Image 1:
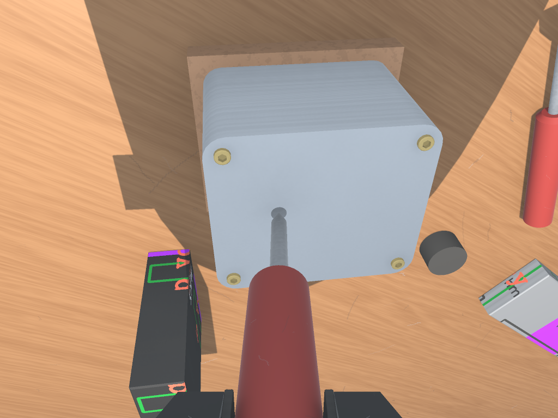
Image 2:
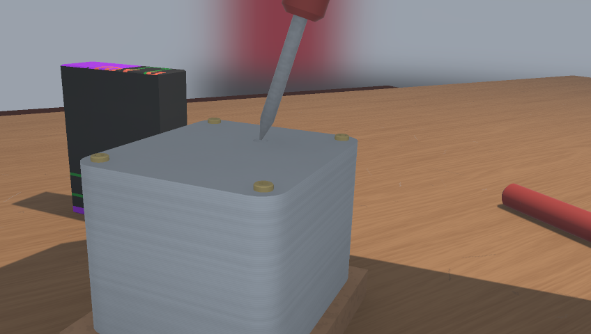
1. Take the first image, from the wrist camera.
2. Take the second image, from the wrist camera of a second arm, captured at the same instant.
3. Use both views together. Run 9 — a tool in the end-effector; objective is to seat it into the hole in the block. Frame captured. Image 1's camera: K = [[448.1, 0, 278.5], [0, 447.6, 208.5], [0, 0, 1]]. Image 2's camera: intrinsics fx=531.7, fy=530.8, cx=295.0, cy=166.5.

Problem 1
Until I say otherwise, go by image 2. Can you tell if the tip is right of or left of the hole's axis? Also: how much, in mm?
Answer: 0.0 mm
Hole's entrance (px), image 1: (278, 213)
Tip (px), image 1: (278, 213)
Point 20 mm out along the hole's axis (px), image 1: (288, 259)
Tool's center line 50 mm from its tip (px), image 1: (278, 315)
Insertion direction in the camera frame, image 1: [-0.13, -0.62, 0.78]
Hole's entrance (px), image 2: (260, 140)
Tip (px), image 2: (260, 139)
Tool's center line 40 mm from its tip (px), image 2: (301, 14)
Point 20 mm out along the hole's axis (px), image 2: (261, 76)
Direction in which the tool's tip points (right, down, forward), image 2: [-0.32, 0.91, 0.26]
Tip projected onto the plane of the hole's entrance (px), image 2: (260, 140)
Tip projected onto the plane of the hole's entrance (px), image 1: (278, 213)
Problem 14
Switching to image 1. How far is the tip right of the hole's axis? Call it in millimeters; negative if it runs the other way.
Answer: 0.0
